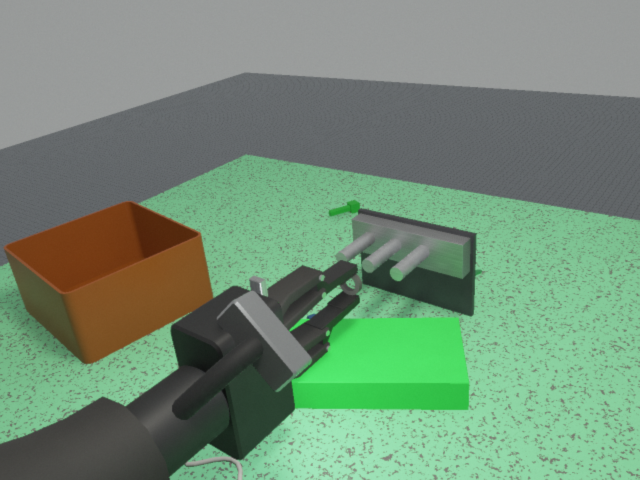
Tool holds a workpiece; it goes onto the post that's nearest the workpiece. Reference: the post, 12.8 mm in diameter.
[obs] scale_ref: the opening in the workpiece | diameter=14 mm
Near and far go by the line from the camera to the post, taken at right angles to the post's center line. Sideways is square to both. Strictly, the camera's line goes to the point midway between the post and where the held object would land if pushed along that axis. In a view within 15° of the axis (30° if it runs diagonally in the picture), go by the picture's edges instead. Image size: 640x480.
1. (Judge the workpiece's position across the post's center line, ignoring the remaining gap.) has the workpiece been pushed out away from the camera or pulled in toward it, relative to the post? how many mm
pulled in toward the camera, 4.8 mm
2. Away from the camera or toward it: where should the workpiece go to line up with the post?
Away from it
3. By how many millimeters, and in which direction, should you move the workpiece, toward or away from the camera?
4.8 mm away from the camera
